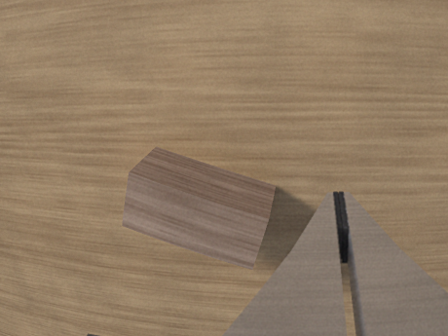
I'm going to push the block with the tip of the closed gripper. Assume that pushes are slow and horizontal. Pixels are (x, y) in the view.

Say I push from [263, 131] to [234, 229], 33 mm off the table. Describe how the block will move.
It slides, and turns clockwise by about 35° (seen from above).

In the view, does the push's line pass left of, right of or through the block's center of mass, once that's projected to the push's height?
Right of it

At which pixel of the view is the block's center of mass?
[200, 205]
